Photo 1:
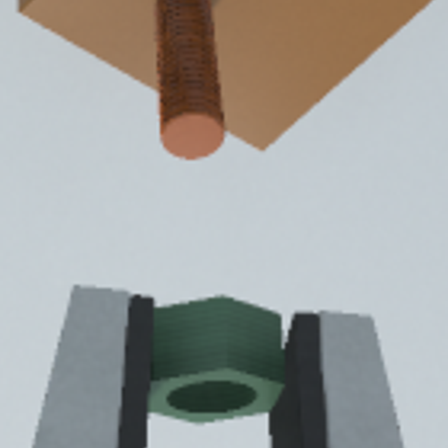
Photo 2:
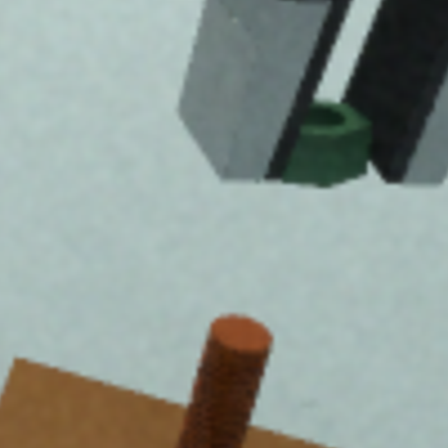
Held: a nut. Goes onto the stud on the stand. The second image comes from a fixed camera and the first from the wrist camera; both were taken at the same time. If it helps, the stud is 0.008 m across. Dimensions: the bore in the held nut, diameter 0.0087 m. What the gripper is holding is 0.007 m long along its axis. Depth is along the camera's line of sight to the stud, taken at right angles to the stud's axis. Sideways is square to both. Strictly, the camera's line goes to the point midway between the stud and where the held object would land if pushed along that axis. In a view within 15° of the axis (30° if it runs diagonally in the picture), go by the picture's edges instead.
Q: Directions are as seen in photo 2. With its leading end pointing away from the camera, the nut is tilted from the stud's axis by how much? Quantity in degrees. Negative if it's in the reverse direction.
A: -13.0

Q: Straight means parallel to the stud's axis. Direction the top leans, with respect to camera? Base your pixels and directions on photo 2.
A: Away from the camera.

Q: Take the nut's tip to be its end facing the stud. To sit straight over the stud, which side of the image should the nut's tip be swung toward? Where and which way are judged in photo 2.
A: Left

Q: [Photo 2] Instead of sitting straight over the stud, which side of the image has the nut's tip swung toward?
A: Right

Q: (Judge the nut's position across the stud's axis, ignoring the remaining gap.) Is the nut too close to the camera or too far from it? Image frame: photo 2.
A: Too close

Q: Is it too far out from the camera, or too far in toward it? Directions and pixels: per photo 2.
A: Too far in toward the camera, 2 mm.
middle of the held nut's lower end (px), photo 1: (209, 324)
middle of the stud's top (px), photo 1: (193, 137)
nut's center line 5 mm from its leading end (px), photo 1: (211, 377)
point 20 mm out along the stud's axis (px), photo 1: (203, 278)
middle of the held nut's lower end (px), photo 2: (302, 168)
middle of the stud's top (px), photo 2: (242, 332)
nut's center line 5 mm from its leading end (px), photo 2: (306, 129)
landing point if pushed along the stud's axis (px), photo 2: (251, 343)
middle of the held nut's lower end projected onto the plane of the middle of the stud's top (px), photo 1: (193, 123)

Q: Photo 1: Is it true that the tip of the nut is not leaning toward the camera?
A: No

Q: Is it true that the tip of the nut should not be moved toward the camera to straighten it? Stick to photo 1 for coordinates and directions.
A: Yes
